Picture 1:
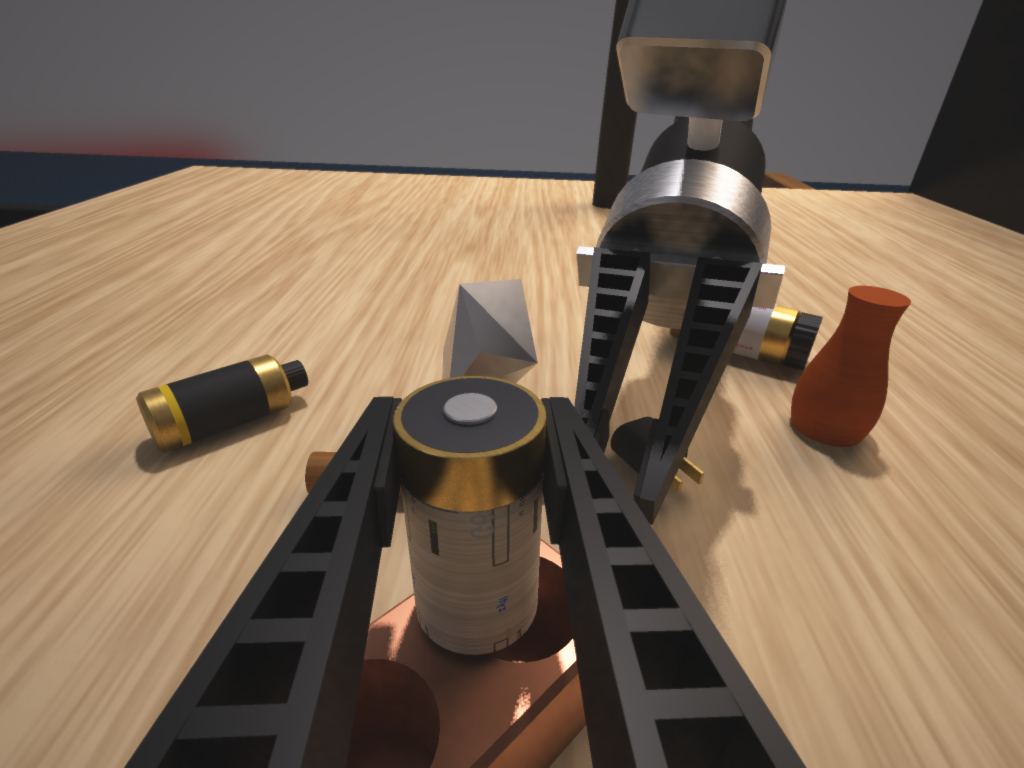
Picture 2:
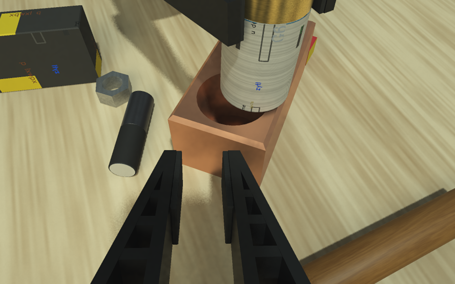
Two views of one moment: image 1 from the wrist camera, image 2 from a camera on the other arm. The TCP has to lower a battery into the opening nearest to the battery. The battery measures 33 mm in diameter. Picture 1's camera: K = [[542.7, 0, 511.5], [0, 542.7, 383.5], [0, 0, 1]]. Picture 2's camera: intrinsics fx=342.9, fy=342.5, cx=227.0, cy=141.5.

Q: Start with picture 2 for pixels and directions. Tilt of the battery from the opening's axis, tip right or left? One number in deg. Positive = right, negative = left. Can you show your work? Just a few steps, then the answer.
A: Tip at [254, 86]
30 mm back along its center line: [262, 34]
If it were straight, that would be at [259, 34]
The difference has a component of 2.4 px right
At about 2.44 px/mm, that's 2.4 / 2.44 = 1.0 mm
Its tail end leans asin(1.0 / 30) = 2° that way, so its tip points left
Answer: -2
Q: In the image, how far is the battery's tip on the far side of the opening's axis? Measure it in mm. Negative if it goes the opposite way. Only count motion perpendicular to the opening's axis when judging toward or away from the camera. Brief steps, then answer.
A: Picture 2: tip at [254, 86], opening at [233, 97]
Picture 1: tip at [477, 599], opening at [519, 602]
Let g be the gap along the axis, d the offset away from picture 2's camera, and s the offset to the right in picture 2
s ≈ 9.8 mm
In picture 2 it looks 5.5 mm out along the axis: 0.69 g + 0.73 d - 0.03 s = 5.5
In picture 1 it looks -0.2 mm out along the axis: 0.6 g - 0.72 d + 0.35 s = -0.2
Solving: g = 1.6 mm, d = 6.4 mm
Answer: 6.4
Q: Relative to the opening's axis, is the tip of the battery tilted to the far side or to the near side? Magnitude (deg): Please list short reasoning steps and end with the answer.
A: If it were straight, the battery would be seen about 45° from end-on
It's seen about 45° from end-on
Its tail end leans 45 - 45 = 0°
Answer: 0 deg
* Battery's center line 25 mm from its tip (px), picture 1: [474, 532]
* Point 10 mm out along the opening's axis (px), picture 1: [520, 577]
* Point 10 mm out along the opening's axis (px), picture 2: [233, 81]
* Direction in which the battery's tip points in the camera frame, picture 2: [-0.04, 0.57, 0.82]
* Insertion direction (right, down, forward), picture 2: [-0.01, 0.59, 0.81]
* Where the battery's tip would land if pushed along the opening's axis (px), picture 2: [254, 88]
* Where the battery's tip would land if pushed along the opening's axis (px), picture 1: [477, 603]
